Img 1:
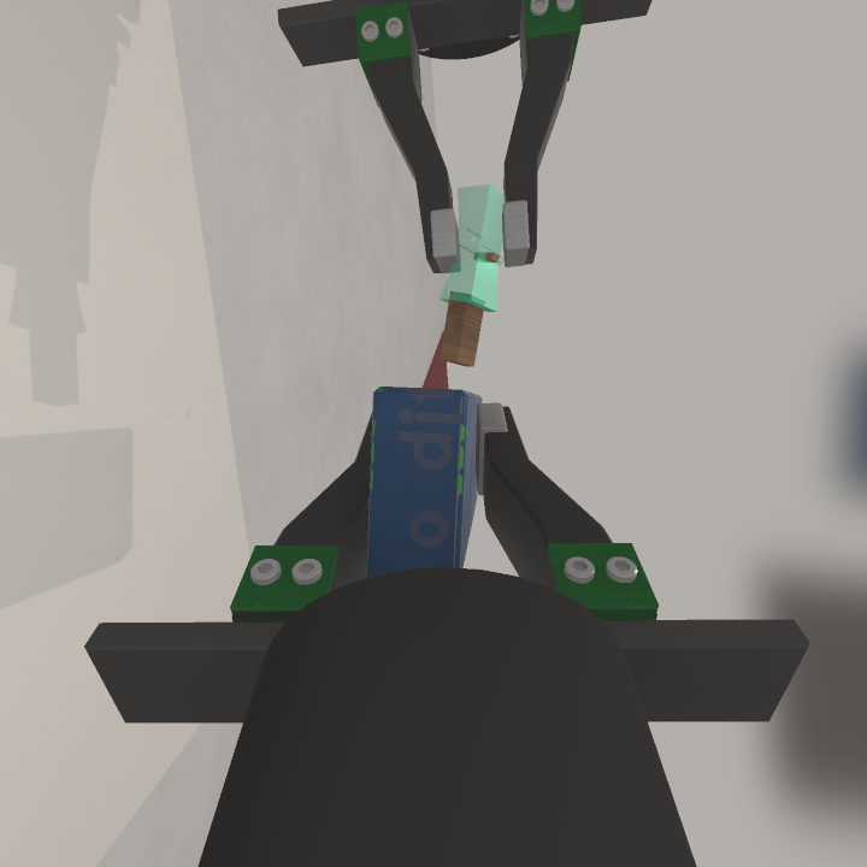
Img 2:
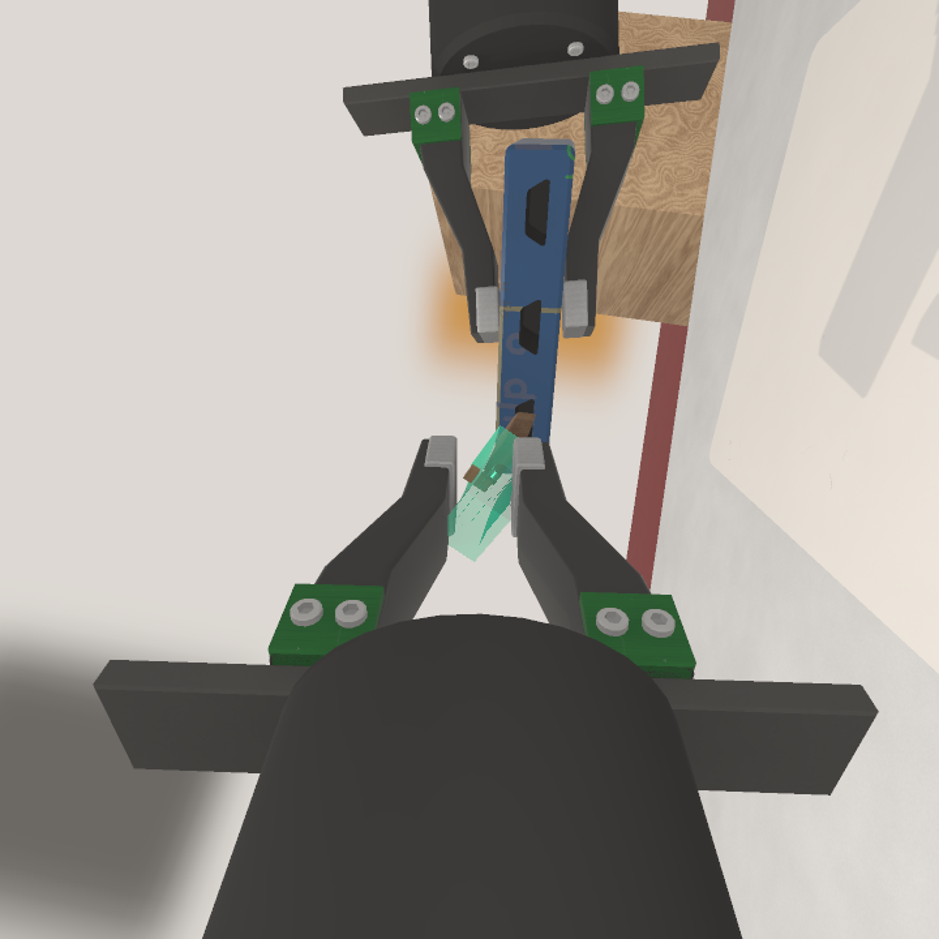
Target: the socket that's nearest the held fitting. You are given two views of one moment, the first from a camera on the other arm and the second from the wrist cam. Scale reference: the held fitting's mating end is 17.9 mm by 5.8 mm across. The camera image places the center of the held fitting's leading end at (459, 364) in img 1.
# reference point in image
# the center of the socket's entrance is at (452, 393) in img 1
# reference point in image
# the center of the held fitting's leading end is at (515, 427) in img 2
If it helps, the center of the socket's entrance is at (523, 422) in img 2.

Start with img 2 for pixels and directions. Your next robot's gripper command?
Tilt the held fitting's rear end 7° right, pivoting on its tip. Roll it 30° counterclockwise, as seen from its rear end. Move the held fitting 2.4 mm right and 2.8 mm farther from the camera. Then slide it straight in.
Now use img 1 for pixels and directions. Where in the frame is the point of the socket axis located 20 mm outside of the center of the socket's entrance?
(455, 339)
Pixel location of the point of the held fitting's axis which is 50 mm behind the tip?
(482, 225)
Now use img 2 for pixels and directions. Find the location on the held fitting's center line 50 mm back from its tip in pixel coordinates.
(479, 507)
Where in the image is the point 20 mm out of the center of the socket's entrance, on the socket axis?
(519, 448)
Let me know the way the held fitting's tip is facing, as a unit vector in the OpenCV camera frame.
[0.27, -0.50, 0.82]
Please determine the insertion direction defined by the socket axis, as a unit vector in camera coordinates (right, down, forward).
[0.15, -0.52, 0.84]
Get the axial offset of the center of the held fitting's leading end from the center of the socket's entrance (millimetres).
10.8 mm
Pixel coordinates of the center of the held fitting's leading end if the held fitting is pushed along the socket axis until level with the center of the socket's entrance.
(518, 414)
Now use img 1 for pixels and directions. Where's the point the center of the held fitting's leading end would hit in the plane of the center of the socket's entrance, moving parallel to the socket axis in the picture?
(458, 393)
